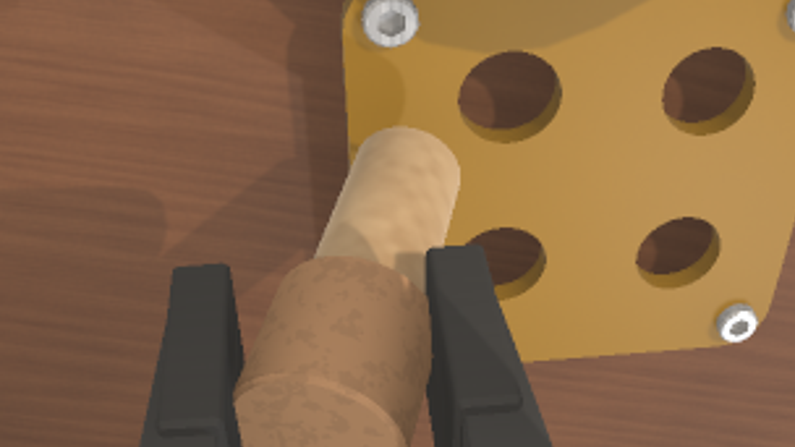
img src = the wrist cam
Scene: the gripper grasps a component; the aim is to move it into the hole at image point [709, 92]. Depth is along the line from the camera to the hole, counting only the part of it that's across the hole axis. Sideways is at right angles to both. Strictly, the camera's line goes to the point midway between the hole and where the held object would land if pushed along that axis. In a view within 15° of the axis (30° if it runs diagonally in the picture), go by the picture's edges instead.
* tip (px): [407, 171]
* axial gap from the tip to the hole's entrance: 7 mm
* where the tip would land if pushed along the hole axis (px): [401, 139]
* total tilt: 18 deg
